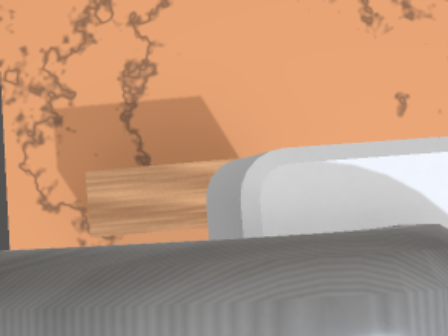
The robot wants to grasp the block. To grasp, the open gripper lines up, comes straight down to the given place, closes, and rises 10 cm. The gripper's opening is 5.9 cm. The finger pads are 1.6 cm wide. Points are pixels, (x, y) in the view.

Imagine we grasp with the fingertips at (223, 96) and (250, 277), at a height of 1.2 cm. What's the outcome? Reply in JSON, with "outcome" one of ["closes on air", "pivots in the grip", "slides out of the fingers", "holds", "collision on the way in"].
{"outcome": "holds"}
